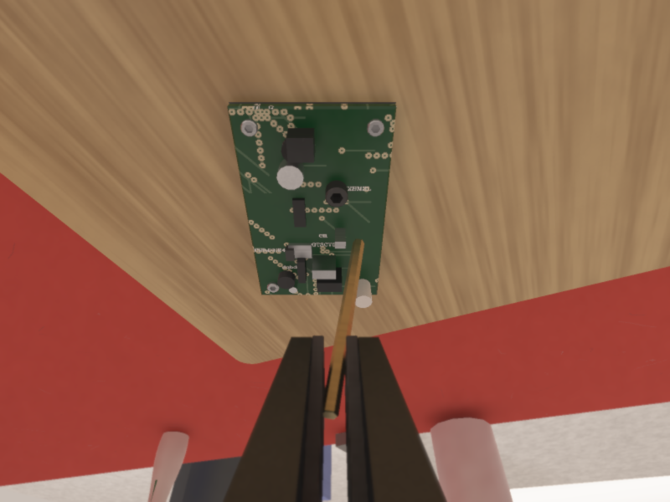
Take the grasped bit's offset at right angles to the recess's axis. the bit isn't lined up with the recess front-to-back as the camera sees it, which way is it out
back, away from the camera
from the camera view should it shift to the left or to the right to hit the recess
to the left
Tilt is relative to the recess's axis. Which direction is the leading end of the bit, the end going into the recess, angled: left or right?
right
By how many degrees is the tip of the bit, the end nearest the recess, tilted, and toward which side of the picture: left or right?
9° to the right
